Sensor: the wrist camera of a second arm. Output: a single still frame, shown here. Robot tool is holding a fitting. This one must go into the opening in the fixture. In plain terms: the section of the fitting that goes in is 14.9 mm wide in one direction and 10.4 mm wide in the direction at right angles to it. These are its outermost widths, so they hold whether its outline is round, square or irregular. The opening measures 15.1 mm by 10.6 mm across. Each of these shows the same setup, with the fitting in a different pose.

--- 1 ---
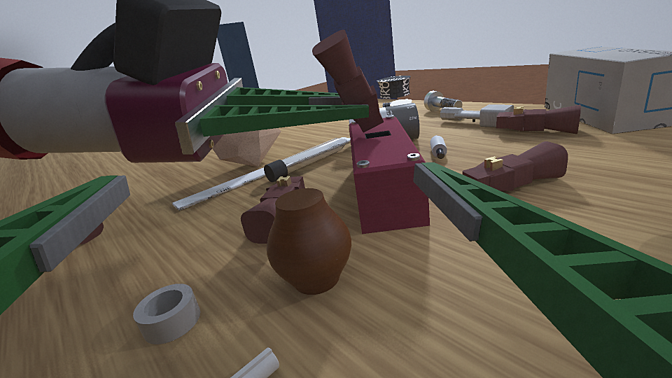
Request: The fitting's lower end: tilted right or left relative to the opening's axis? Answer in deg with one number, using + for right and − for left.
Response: 18.8
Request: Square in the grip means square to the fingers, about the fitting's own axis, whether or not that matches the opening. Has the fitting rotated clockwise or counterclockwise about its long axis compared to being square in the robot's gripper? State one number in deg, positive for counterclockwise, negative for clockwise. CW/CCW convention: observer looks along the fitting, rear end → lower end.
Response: -0.8
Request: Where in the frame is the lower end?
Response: [372, 124]
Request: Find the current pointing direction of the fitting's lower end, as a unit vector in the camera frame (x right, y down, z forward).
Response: [0.48, 0.67, 0.56]
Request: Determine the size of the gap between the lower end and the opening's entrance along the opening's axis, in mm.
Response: 6 mm

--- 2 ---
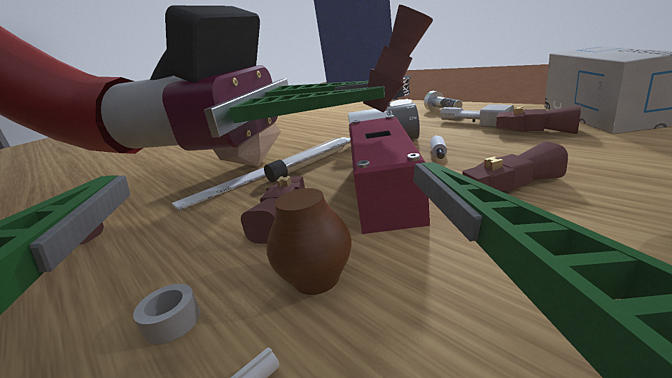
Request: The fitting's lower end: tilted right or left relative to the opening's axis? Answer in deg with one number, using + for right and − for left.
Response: -30.5
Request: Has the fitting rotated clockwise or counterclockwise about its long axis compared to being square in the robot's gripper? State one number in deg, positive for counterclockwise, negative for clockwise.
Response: -2.1
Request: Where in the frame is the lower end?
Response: [374, 107]
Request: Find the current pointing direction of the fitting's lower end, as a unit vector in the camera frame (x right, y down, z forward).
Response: [-0.37, 0.85, 0.38]
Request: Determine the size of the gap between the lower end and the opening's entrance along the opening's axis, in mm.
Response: 16 mm

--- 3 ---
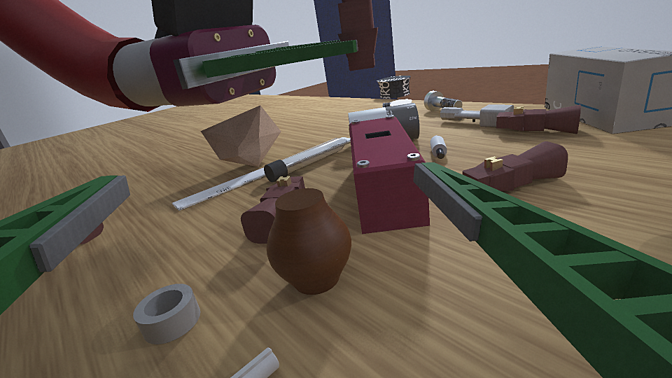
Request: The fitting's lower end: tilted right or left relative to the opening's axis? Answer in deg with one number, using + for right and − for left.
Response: 0.0
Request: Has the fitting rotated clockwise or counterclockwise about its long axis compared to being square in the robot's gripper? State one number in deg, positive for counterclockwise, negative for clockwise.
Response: 18.8
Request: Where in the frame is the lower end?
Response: [362, 68]
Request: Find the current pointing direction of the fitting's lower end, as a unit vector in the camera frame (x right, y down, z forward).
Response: [0.15, 0.90, 0.41]
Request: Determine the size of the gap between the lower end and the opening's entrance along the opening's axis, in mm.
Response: 42 mm

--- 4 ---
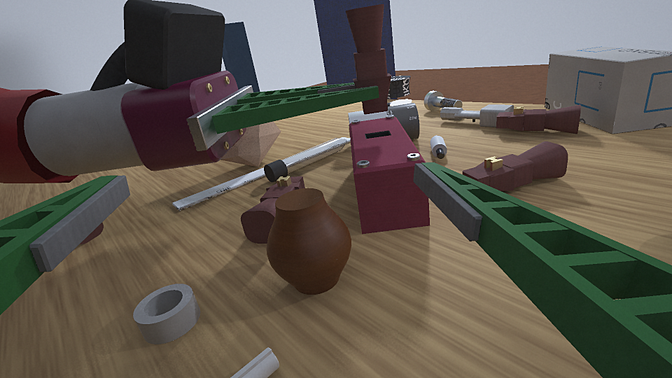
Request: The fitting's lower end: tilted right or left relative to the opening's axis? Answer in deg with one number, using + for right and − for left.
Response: 0.0
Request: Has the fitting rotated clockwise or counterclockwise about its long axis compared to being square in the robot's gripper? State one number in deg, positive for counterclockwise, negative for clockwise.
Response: 0.0
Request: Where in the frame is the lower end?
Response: [375, 111]
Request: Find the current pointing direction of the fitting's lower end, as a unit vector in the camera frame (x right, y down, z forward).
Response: [0.15, 0.90, 0.41]
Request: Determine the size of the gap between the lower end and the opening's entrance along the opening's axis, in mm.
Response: 15 mm

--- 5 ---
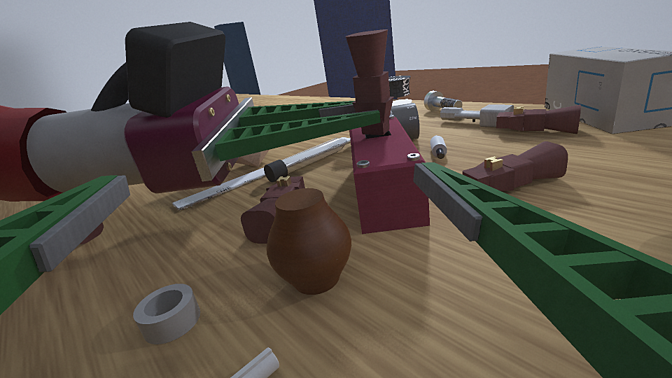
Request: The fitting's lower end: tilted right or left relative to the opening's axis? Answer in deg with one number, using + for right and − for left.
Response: -0.8
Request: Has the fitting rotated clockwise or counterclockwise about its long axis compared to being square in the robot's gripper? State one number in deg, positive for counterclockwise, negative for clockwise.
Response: -28.8
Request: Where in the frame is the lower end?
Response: [375, 131]
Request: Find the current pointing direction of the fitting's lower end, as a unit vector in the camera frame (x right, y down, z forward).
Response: [0.14, 0.87, 0.46]
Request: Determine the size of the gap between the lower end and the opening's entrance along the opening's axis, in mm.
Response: 3 mm

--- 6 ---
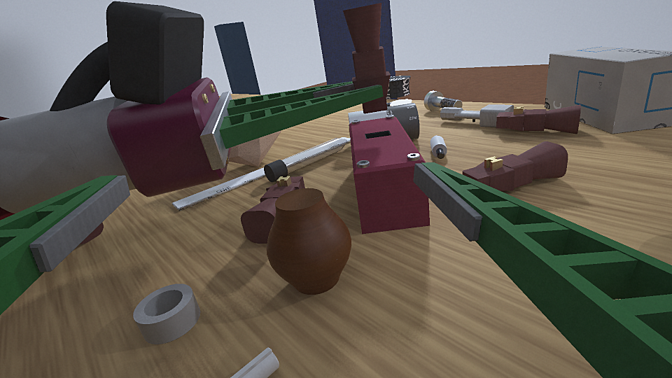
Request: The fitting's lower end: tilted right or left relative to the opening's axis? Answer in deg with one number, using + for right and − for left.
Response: 1.2
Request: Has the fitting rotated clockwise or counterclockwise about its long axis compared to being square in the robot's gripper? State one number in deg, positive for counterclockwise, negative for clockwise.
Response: -14.9
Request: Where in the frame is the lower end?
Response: [375, 109]
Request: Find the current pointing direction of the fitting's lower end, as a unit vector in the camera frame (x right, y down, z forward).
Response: [0.18, 0.87, 0.45]
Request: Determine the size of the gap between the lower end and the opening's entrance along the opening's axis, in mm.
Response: 16 mm

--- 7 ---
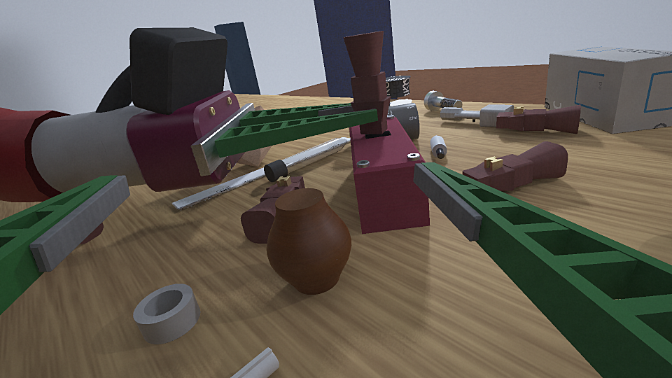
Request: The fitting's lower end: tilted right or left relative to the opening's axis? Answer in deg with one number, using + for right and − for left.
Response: 0.0
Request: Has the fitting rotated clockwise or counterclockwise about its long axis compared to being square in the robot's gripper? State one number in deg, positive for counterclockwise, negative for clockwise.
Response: -25.9
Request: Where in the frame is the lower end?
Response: [374, 131]
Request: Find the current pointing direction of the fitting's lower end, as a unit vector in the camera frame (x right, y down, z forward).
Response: [0.15, 0.90, 0.41]
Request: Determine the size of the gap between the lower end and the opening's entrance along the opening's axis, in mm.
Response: 2 mm

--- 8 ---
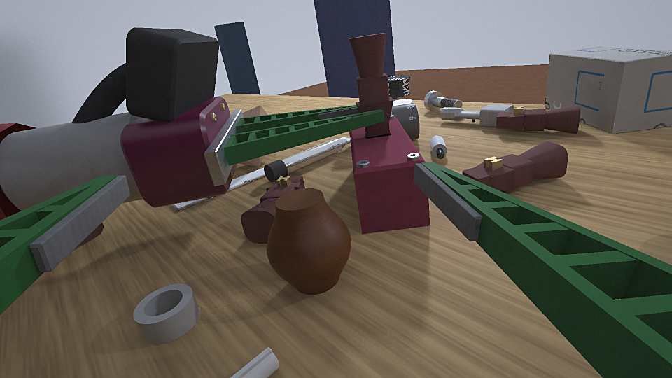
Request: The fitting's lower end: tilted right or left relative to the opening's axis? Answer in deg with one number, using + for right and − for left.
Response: 0.1
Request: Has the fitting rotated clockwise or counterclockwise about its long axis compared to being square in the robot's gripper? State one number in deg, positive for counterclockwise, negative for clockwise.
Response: -9.2
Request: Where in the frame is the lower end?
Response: [377, 133]
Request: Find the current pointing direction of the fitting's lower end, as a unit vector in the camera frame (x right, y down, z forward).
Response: [0.15, 0.90, 0.41]
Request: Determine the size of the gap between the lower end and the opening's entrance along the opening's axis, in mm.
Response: 1 mm
